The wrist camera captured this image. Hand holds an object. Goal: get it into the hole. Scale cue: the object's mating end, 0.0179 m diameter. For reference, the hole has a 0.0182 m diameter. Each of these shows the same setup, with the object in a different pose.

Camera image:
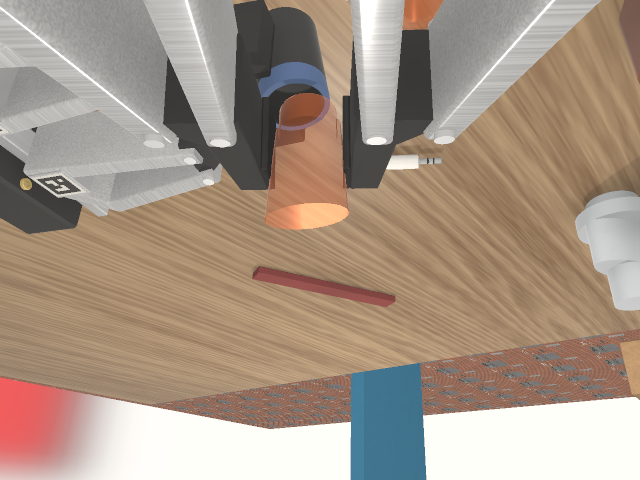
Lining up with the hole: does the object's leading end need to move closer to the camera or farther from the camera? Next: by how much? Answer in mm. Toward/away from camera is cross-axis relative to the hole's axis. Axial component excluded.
farther, 4 mm
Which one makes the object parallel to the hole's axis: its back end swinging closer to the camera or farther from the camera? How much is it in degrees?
closer, 0.9°

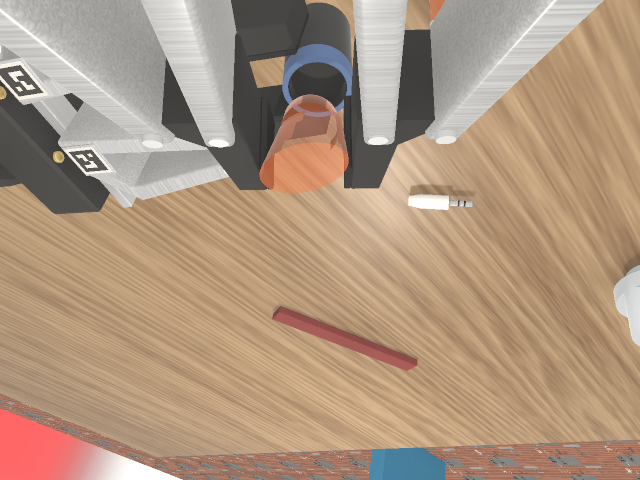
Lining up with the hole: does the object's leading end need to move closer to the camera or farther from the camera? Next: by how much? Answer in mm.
closer, 5 mm
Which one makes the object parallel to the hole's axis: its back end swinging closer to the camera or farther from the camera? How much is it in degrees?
farther, 19.9°

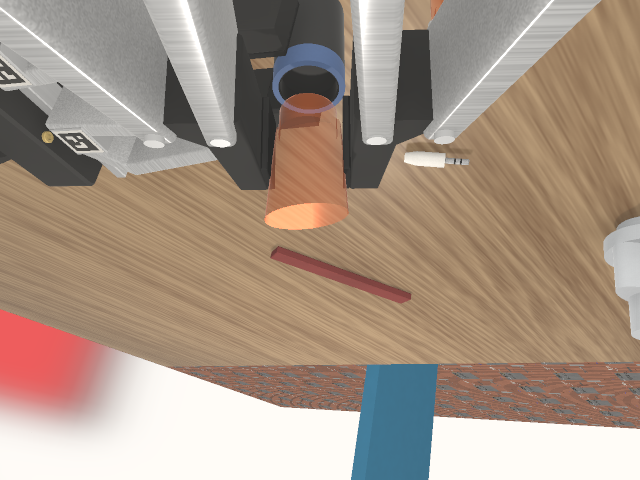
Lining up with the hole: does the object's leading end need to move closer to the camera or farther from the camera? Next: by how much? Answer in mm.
0 mm
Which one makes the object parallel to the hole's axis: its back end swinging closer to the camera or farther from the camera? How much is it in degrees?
0.0°

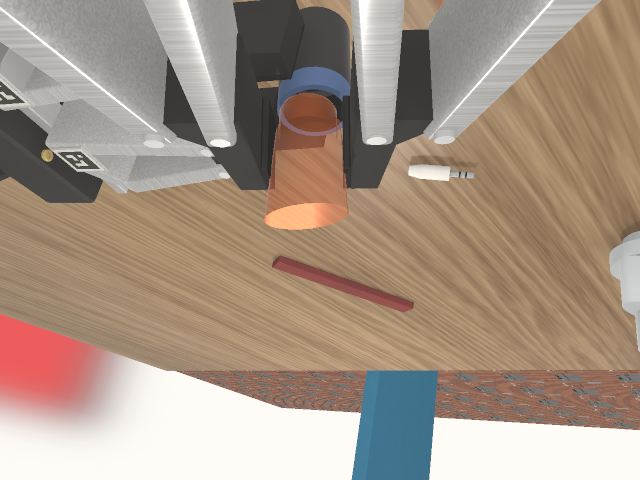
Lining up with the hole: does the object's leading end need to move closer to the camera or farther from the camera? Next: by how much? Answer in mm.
0 mm
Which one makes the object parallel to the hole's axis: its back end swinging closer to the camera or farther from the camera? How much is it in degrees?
0.0°

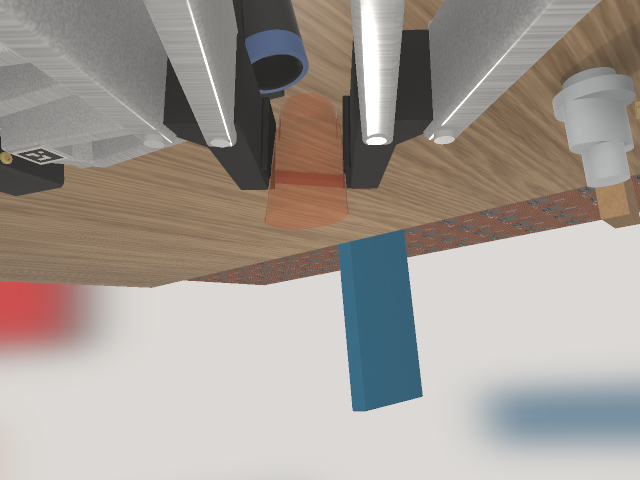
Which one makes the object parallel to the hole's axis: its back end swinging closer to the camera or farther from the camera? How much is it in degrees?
farther, 16.0°

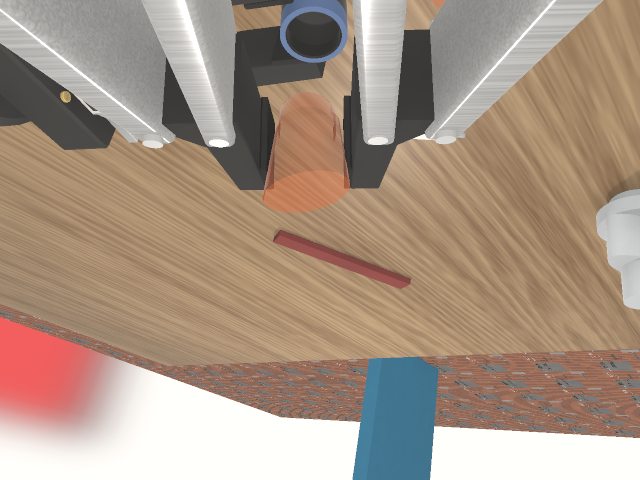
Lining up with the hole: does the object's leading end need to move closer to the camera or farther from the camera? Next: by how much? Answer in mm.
closer, 3 mm
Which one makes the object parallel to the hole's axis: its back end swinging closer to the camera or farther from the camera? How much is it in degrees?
farther, 15.6°

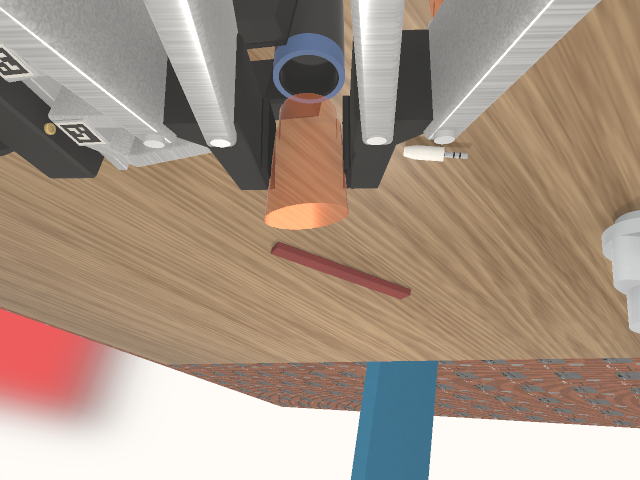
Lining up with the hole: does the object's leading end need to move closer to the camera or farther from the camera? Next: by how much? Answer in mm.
0 mm
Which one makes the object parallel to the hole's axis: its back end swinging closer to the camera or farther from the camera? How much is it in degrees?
0.0°

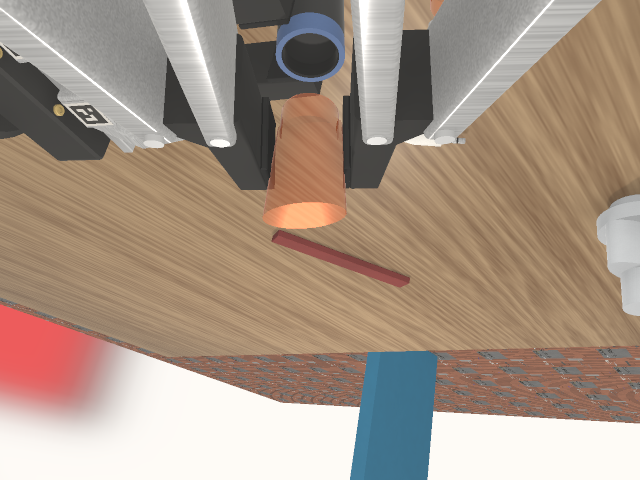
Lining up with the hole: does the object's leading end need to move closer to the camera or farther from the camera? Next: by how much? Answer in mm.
farther, 2 mm
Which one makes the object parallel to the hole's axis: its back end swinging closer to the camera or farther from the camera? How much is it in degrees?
farther, 0.8°
